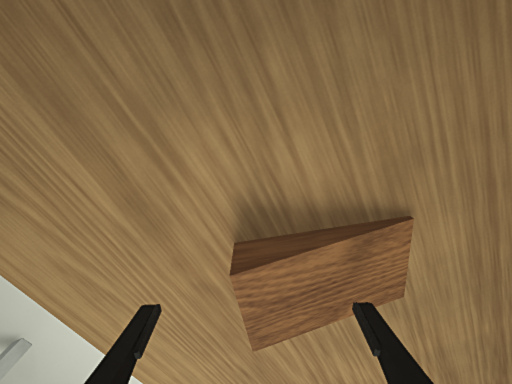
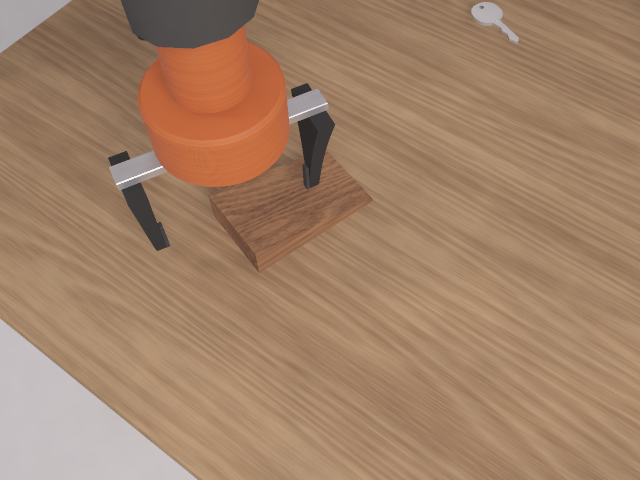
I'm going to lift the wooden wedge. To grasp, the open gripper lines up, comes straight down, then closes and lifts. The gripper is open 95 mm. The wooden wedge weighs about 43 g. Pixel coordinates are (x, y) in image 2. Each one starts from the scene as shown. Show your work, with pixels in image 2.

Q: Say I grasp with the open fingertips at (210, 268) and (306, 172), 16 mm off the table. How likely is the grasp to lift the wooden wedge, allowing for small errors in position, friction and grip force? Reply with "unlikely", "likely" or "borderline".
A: Way in: clear.
The fingers overlap it by 7 mm from their tips.
They meet a corner or a slope.
That's too steep for friction to hold.
Answer: unlikely

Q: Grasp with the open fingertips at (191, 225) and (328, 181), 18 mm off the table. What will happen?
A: Way in: clear.
The fingers overlap it by 6 mm from their tips.
They meet a corner or a slope.
That's too steep for friction to hold.
Answer: It slips out of the fingers as they lift.
